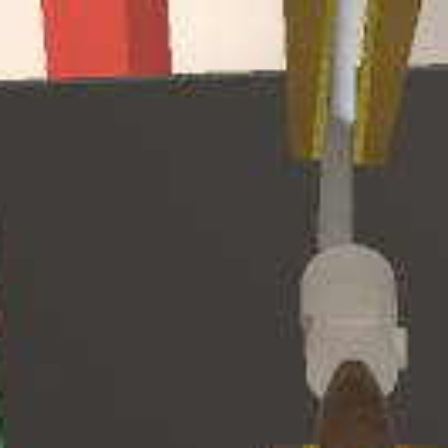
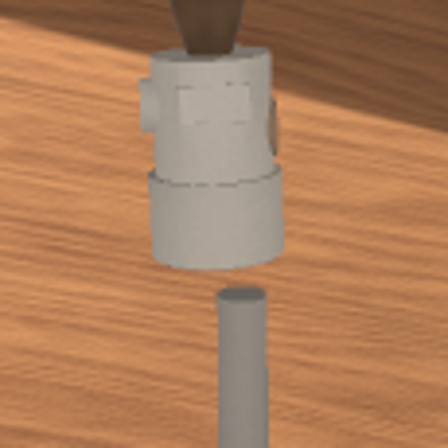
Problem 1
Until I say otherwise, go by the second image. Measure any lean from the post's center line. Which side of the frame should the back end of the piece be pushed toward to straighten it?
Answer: Right
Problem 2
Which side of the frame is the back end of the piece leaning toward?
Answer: Left
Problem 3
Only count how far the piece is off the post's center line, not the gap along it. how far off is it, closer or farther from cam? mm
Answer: farther, 6.0 mm
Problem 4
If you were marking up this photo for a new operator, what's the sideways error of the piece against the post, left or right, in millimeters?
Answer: Left, 2.7 mm
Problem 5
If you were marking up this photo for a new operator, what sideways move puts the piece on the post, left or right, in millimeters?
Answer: Right, 2.7 mm
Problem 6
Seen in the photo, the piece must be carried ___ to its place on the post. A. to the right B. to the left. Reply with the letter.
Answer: A
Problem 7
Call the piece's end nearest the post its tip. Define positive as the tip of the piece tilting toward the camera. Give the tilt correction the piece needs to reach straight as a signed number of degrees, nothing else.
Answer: -3
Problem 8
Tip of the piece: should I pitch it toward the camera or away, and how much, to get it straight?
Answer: Away, 3°
